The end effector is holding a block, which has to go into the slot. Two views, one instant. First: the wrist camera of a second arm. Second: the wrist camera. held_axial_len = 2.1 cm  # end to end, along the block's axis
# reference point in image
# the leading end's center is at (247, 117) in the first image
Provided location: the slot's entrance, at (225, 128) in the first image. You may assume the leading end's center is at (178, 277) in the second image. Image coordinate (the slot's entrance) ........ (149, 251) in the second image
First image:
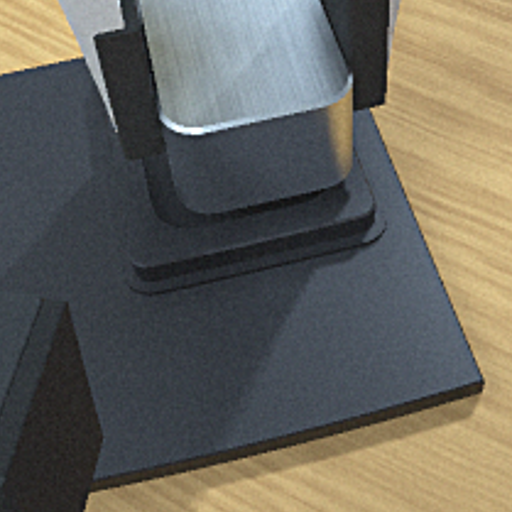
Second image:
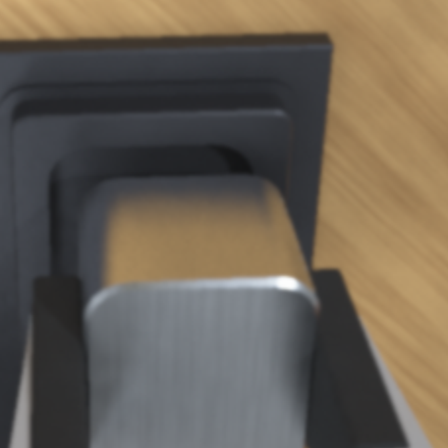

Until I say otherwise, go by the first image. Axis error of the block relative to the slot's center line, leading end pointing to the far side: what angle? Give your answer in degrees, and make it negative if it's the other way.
0
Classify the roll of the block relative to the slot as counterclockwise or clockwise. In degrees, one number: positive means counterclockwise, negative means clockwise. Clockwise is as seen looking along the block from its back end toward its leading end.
0
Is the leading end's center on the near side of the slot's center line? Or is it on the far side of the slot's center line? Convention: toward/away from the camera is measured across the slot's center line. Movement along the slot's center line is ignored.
near side
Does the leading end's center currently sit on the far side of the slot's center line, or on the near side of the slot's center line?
near side
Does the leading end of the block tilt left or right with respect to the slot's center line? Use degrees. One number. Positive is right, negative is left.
0
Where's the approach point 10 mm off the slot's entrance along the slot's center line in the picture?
(219, 90)
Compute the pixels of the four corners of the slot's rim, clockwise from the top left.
(125, 69), (283, 36), (339, 194), (158, 236)
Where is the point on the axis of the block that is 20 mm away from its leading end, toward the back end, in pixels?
(237, 35)
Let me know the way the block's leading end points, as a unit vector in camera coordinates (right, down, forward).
[-0.02, 0.70, 0.72]
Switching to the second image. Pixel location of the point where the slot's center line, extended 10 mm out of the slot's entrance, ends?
(156, 301)
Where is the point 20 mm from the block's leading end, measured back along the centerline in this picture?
(198, 390)
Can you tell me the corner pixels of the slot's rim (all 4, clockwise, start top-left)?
(46, 148), (256, 142), (243, 344), (52, 350)
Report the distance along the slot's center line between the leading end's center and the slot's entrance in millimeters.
3.7 mm
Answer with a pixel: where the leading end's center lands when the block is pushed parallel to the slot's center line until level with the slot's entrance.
(175, 259)
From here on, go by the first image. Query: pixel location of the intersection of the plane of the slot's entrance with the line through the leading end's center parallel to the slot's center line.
(249, 131)
